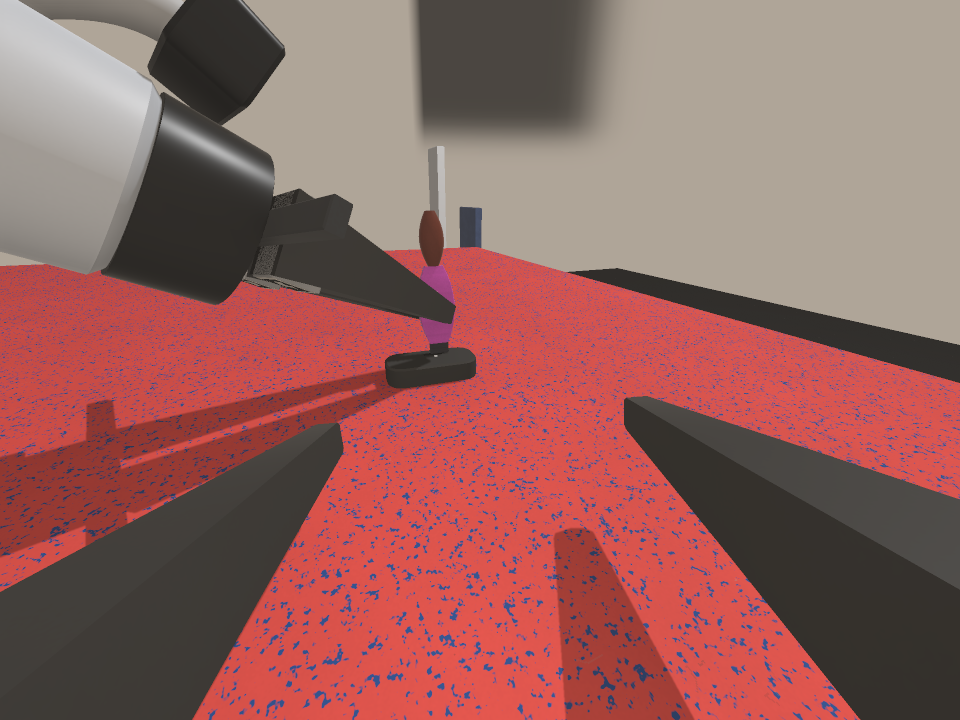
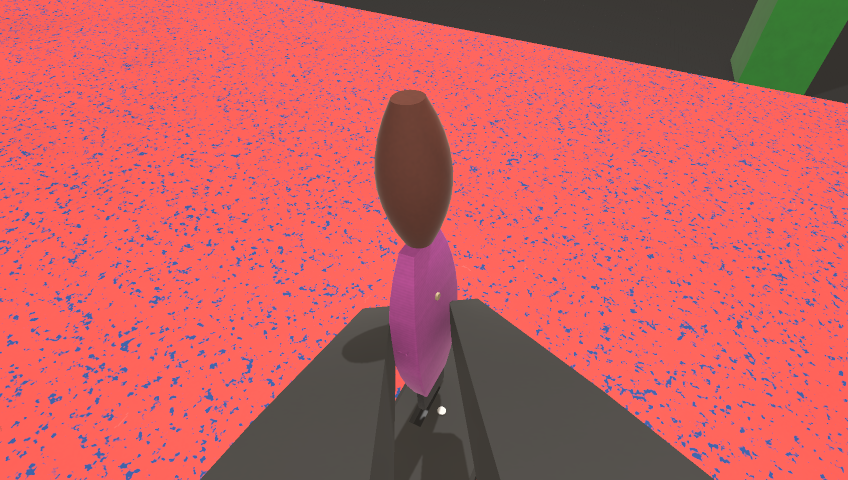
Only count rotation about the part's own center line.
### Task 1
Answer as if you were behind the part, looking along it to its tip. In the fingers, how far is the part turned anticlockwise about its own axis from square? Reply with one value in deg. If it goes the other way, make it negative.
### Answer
-31

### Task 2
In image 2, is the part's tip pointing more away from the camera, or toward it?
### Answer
away

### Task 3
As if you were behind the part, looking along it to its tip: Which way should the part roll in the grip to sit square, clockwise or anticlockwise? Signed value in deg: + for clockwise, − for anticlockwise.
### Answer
-31

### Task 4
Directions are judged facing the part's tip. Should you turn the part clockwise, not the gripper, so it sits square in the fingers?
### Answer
yes
